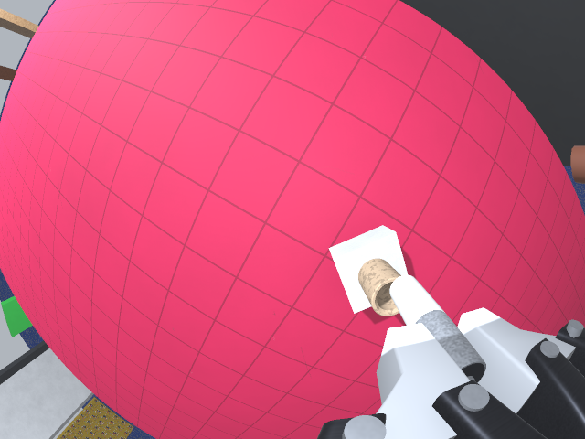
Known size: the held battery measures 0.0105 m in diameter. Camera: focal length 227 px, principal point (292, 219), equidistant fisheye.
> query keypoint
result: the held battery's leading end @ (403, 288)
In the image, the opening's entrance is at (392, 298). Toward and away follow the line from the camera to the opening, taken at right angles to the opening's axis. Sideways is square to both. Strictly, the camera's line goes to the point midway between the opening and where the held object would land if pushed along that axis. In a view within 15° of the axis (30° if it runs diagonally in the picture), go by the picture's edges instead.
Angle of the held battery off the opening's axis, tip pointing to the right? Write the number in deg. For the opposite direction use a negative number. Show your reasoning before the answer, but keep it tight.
Tip at (403, 288)
30 mm back along its center line: (439, 341)
If it were straight, that would be at (448, 338)
The difference has a component of 8.5 px to the left
At about 4.28 px/mm, that's 8.5 / 4.28 = 2.0 mm
Its back end leans asin(2.0 / 30) = 4° that way, so its tip points to the right
Answer: 4

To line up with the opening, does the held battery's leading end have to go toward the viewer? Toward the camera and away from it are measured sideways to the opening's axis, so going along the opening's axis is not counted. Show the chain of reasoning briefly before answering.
Tip at (403, 288), opening at (392, 298)
Gap along the axis ≈ 7.5 mm
Pushed straight in, it lands at (395, 280)
Its miss has a component of 11.4 px toward the viewer
Scale that way ≈ 2.1 px/mm
Offset = 11.4 / 2.1 = 5.4 mm
Answer: no
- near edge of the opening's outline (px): (384, 288)
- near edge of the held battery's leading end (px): (396, 278)
